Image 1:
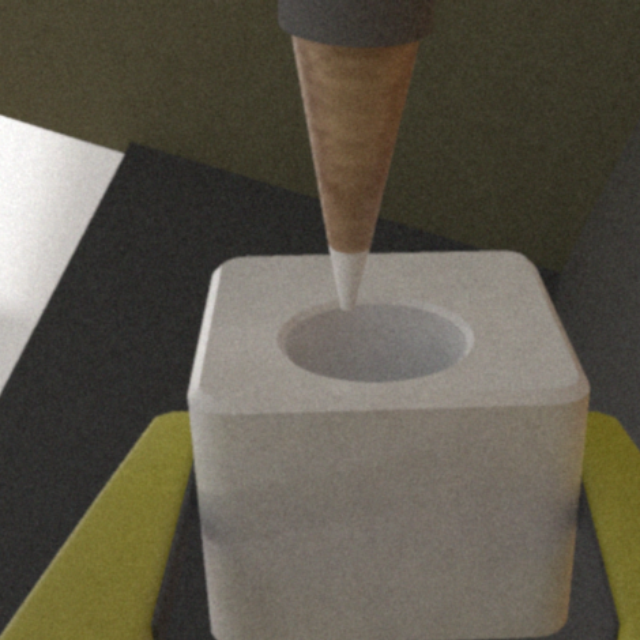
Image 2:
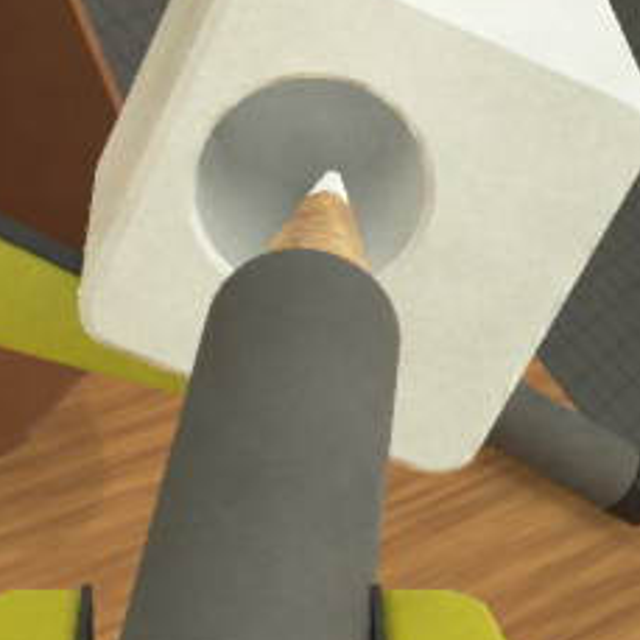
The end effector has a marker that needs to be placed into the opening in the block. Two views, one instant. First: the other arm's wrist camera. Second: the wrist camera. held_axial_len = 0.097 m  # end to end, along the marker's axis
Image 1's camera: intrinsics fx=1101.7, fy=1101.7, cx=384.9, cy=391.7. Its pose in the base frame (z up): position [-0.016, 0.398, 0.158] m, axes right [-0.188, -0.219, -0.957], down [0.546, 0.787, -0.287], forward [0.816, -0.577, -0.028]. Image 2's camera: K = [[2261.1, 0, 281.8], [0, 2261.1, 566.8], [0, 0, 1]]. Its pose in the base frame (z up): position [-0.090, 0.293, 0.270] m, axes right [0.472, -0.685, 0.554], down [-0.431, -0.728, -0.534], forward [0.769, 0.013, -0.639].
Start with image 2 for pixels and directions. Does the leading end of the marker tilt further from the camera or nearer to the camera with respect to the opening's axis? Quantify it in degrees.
further, 1 degree
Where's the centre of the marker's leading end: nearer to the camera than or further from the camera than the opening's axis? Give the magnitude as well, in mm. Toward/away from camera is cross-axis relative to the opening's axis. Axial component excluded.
nearer, 2.5 mm
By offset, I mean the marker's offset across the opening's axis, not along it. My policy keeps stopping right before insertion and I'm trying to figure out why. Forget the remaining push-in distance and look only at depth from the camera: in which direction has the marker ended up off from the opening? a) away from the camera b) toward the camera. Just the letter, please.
b
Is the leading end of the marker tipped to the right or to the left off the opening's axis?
right
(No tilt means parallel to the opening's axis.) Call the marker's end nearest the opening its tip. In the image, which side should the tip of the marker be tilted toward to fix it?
Left
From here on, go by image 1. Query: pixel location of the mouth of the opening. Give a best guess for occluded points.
[375, 335]
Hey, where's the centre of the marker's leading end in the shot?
[347, 307]
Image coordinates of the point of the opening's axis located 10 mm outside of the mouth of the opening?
[375, 255]
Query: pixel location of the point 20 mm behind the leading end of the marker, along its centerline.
[352, 141]
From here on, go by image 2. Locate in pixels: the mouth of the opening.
[310, 192]
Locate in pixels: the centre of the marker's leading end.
[331, 179]
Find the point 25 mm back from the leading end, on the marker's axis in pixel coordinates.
[309, 298]
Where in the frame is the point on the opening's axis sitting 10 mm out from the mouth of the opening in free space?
[314, 237]
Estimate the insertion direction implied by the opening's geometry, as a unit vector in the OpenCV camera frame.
[-0.02, -0.53, 0.85]
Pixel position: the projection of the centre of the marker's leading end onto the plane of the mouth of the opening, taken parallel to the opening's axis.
[330, 164]
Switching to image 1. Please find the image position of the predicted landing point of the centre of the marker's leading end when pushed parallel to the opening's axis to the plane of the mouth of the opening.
[348, 334]
